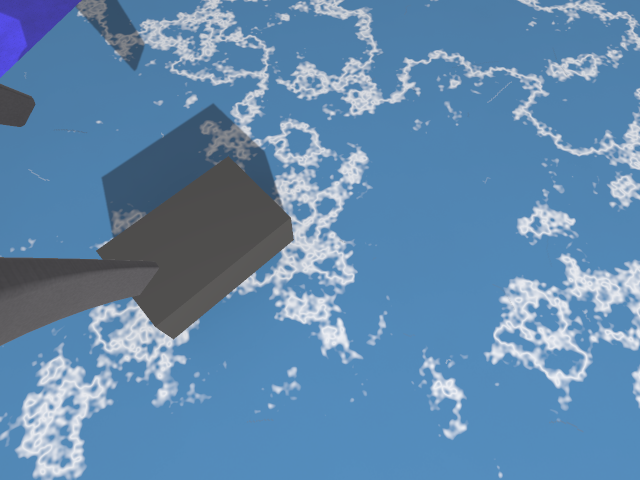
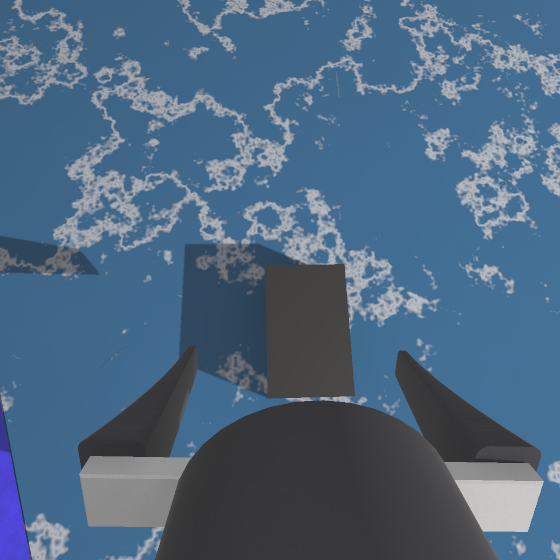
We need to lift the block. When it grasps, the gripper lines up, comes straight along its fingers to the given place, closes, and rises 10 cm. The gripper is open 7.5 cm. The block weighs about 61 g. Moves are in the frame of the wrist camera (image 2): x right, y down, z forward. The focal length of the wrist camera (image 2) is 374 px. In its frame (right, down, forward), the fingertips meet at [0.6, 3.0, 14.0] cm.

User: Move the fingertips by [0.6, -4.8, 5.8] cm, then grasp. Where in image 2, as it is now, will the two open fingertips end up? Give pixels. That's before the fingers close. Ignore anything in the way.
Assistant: [233, 244] and [374, 248]

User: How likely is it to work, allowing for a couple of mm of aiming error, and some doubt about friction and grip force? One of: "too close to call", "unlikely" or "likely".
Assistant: unlikely
